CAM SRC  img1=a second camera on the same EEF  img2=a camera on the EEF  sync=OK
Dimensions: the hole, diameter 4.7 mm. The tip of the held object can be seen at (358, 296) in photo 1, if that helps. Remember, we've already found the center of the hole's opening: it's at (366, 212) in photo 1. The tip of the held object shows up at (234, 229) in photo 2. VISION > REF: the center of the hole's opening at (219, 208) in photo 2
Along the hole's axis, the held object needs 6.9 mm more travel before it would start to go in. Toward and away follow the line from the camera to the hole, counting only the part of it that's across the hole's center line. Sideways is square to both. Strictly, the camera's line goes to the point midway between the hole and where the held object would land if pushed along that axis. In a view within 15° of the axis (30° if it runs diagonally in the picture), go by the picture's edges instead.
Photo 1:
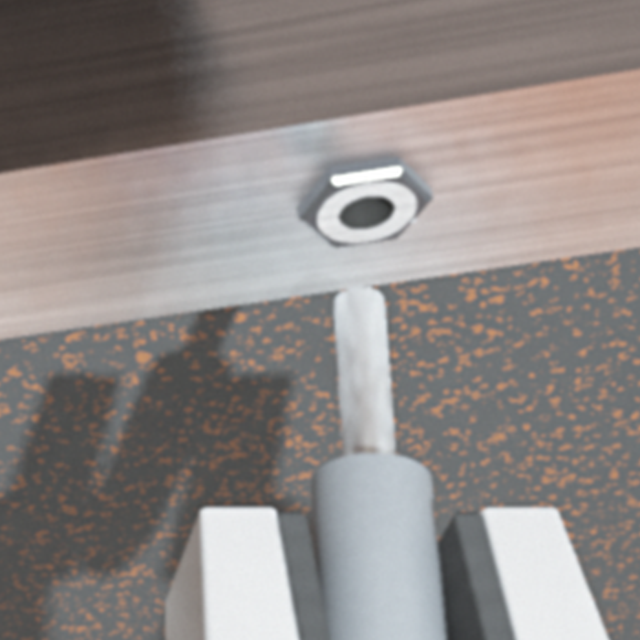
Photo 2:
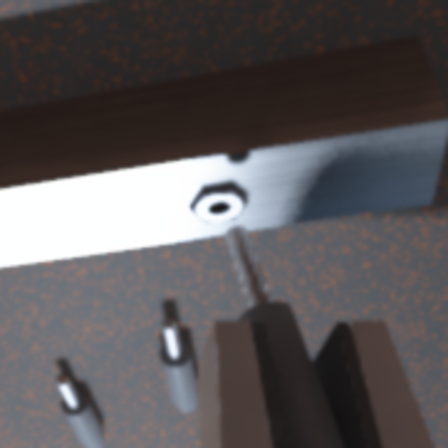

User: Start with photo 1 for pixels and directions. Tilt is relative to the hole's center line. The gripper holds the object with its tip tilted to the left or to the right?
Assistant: The tip is tilted to the right.

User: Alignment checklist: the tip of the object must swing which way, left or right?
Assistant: left

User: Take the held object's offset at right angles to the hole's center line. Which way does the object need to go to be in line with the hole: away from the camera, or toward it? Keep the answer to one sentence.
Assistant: It needs to go toward the camera.

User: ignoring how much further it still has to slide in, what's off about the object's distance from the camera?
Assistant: it's too far

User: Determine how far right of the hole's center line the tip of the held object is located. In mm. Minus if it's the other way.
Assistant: -2

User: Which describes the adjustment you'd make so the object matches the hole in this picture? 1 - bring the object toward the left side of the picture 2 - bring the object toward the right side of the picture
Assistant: 2
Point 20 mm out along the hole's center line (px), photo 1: (415, 410)
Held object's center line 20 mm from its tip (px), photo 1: (372, 505)
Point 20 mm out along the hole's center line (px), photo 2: (235, 300)
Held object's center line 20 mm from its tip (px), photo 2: (268, 326)
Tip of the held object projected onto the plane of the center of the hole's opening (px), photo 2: (229, 199)
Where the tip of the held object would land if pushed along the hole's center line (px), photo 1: (343, 231)
